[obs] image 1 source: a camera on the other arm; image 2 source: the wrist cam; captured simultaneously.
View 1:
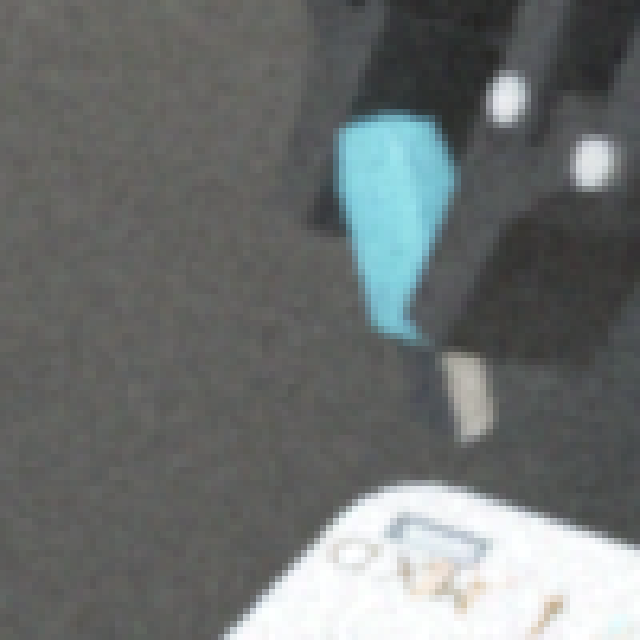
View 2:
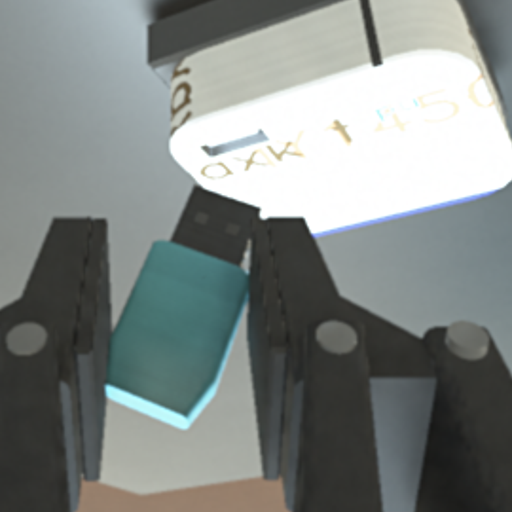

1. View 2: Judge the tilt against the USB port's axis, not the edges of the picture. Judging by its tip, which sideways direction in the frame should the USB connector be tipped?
Left

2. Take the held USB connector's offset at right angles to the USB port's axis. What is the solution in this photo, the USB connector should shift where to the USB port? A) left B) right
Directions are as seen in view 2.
B

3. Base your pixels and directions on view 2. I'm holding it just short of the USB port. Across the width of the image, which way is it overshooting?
To the left.

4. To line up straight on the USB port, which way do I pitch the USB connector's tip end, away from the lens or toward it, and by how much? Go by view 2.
Toward the lens, 2°

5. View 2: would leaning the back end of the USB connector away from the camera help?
yes

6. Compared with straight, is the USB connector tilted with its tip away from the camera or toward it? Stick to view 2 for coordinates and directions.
It's tilted with its tip away from the camera.

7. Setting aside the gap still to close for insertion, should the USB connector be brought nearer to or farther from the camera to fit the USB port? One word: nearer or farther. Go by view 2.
farther

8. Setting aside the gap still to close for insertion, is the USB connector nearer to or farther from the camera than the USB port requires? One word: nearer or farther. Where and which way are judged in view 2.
nearer

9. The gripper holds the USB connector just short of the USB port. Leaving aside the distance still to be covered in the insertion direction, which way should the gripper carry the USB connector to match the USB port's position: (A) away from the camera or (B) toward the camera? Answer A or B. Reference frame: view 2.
A

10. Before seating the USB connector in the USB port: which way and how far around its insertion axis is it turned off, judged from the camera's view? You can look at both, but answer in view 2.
clockwise 29°
